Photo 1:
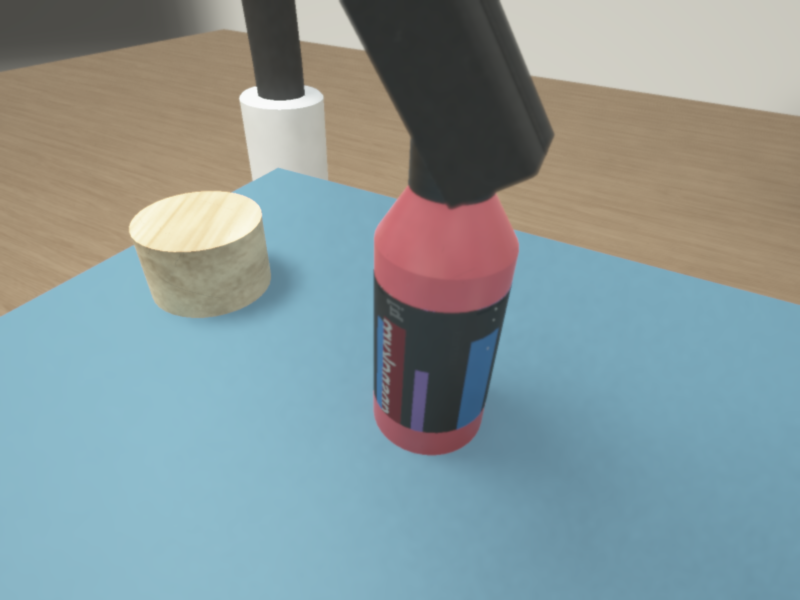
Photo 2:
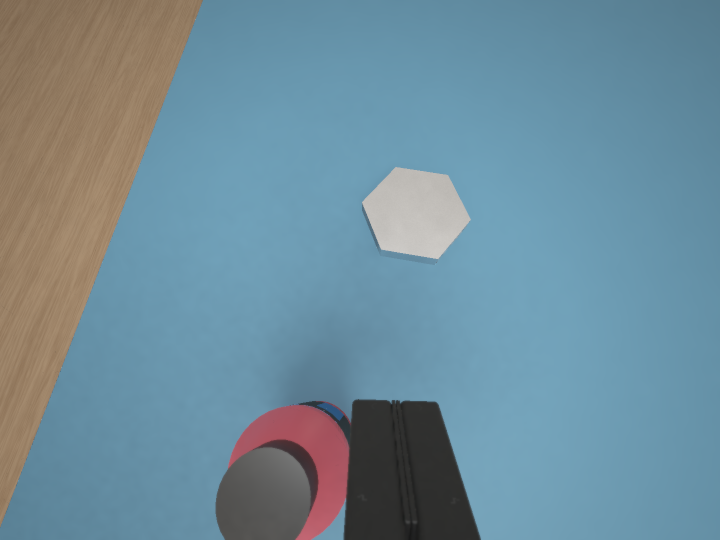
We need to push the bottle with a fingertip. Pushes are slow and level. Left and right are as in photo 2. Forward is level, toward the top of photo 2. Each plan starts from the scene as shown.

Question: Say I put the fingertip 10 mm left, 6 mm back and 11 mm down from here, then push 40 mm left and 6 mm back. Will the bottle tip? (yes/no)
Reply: yes

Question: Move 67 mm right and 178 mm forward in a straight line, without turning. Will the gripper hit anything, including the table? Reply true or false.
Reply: false

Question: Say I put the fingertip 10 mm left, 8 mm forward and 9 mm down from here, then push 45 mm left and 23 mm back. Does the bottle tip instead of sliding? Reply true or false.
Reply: true
